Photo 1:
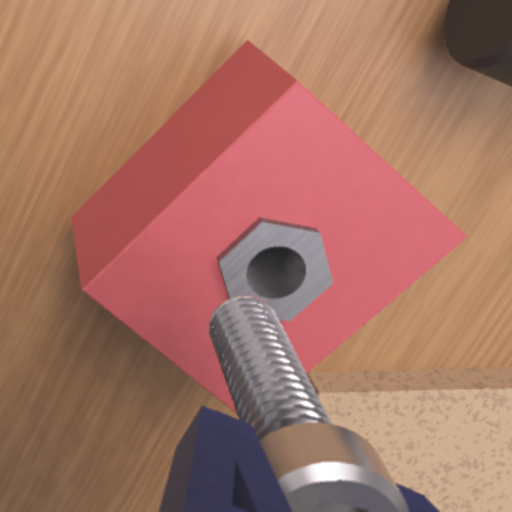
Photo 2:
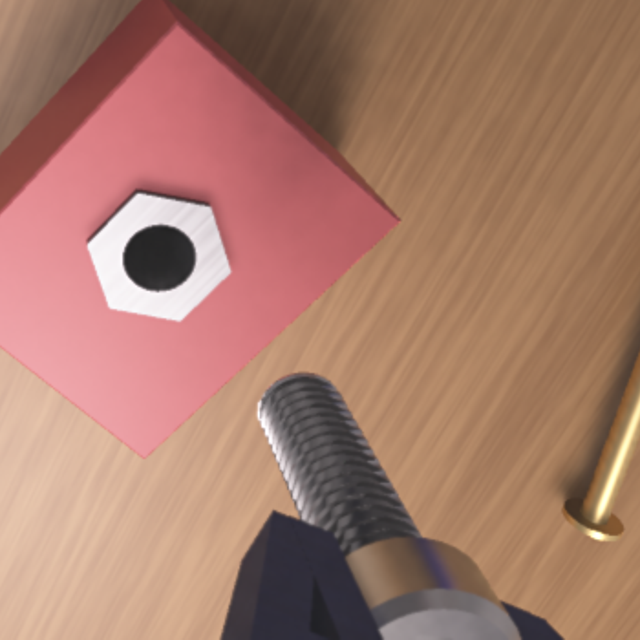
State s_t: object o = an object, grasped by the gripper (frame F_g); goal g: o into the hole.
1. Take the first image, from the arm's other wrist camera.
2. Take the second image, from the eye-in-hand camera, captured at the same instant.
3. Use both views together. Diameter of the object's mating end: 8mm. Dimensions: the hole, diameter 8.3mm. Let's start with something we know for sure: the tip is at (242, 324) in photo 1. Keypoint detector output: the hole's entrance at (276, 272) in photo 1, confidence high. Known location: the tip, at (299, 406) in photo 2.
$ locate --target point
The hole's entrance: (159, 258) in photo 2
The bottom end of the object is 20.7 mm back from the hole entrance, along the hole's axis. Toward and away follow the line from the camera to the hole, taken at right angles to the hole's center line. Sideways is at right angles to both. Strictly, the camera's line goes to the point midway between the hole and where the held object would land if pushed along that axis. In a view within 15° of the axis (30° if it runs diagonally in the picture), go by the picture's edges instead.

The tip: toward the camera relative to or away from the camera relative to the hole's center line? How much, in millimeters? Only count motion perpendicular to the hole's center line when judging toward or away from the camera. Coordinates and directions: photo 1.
toward, 10.0 mm
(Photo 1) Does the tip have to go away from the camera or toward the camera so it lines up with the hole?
away
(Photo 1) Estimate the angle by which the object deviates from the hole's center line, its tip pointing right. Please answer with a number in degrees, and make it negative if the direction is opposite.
1
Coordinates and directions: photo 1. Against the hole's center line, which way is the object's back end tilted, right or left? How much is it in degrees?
left, 1°
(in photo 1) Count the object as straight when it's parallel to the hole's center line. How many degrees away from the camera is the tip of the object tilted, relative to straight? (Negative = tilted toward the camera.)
2°
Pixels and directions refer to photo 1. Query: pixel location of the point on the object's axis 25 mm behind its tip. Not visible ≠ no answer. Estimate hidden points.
(314, 495)
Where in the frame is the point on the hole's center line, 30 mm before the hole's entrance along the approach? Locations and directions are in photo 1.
(367, 422)
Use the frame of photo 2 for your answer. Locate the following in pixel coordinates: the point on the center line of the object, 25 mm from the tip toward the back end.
(405, 623)
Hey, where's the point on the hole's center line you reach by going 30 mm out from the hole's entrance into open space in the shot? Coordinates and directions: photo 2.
(200, 414)
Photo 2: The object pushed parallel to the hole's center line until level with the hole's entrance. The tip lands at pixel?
(253, 301)
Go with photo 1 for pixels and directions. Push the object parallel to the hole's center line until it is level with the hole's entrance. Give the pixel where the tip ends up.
(201, 238)
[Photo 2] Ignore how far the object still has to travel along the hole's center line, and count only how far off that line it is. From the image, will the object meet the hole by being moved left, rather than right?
Yes
